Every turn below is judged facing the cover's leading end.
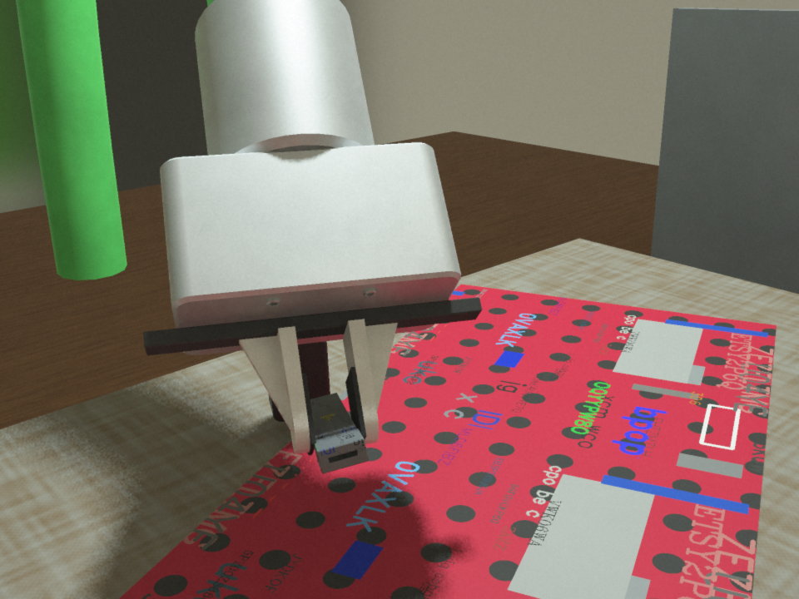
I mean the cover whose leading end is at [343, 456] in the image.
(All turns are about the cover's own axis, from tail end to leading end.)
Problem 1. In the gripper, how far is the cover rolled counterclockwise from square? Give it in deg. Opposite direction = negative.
+8
